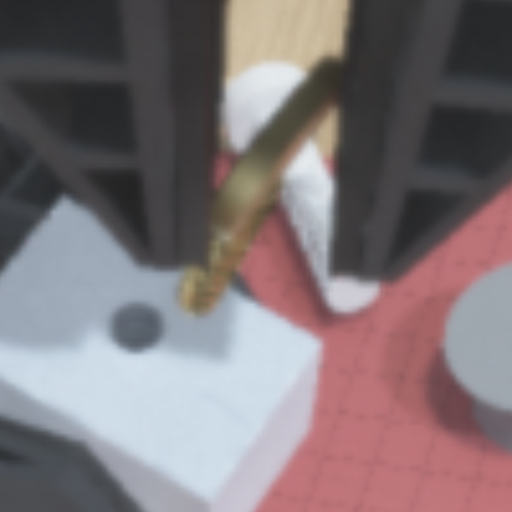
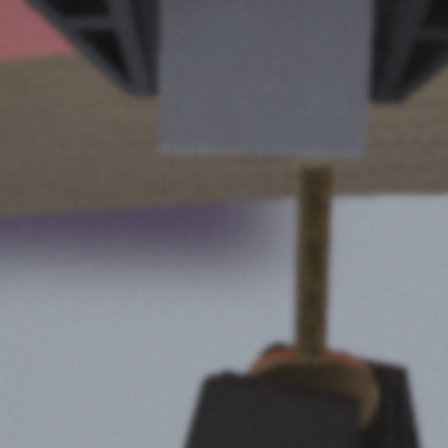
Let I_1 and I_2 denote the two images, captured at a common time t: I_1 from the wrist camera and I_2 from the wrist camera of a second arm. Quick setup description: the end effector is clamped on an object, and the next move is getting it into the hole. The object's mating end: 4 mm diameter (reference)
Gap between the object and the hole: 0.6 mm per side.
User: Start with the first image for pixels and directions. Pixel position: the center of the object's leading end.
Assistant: (196, 297)

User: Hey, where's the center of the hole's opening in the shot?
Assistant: (136, 327)

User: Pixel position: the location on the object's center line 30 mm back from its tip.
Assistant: (281, 139)

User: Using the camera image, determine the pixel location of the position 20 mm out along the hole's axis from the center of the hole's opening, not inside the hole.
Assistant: (125, 210)

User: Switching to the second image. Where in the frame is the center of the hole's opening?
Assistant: (273, 139)

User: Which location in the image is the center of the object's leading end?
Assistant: (315, 158)

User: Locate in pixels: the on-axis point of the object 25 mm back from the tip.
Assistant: (309, 365)

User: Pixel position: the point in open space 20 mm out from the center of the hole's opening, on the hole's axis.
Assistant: (266, 331)

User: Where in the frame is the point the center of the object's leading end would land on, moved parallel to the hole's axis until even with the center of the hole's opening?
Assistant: (316, 137)

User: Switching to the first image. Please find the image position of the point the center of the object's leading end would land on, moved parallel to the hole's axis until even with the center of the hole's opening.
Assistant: (196, 308)

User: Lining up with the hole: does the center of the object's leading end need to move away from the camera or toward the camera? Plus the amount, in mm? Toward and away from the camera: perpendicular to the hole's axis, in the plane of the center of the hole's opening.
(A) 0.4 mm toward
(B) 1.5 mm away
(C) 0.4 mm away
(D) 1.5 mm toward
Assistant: D

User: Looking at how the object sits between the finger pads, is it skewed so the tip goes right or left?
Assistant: Left

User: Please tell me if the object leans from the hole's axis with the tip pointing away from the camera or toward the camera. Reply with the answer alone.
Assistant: Away

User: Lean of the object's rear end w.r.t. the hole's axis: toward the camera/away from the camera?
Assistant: Toward

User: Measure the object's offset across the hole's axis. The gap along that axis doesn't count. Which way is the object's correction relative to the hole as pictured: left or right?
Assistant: Left

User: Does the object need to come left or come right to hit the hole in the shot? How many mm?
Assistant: Left, 5.5 mm

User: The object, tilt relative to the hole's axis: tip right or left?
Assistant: Left
